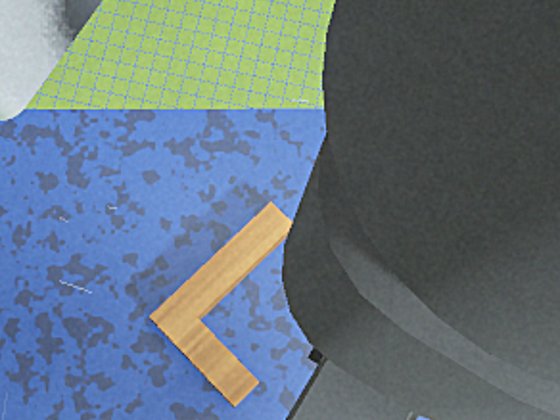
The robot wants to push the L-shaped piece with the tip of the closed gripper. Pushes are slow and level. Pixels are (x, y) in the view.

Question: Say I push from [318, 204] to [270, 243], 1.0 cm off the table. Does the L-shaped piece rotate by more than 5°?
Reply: No.
